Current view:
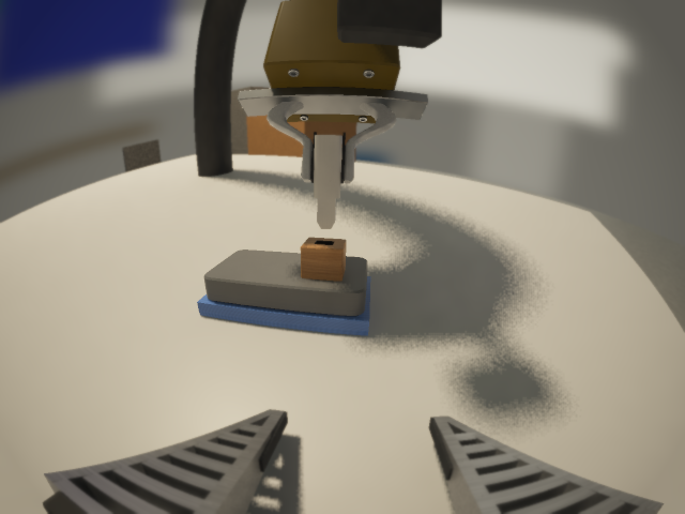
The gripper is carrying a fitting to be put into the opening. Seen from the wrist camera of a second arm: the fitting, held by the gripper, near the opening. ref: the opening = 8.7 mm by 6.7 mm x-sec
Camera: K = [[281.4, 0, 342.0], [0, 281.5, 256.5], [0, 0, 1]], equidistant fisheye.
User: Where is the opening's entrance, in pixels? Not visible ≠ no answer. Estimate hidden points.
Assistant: [324, 242]
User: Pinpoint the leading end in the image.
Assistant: [326, 228]
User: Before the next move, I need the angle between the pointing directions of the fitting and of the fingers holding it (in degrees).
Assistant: 23°
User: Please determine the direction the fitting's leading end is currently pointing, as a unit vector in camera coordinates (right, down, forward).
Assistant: [-0.03, 0.94, 0.33]
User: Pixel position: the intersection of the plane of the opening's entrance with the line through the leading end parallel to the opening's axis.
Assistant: [325, 243]
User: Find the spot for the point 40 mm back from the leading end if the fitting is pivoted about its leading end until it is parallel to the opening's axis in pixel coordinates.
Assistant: [328, 142]
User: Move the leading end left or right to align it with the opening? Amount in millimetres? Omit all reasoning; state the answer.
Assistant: Left, 1 mm
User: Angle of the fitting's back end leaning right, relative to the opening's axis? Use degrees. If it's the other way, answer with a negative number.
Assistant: 0
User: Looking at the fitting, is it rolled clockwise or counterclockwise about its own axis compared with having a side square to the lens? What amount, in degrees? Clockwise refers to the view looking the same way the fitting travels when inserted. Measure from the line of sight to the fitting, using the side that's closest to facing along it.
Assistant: Hard to tell from this view: somewhere between 19° clockwise and 10° counterclockwise. A closer look or another angle would help.
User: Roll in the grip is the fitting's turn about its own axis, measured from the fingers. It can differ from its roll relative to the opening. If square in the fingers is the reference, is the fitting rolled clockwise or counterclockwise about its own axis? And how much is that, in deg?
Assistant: Hard to tell from this view: probably between 4° clockwise and 25° counterclockwise. A closer look or another angle would help.
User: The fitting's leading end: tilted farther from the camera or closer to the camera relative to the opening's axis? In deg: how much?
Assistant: 0°
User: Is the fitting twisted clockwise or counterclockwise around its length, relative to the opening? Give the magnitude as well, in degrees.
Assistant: Can't tell exactly from this view: probably between 0° and 29° counterclockwise. I'd look again from closer, or from another side.
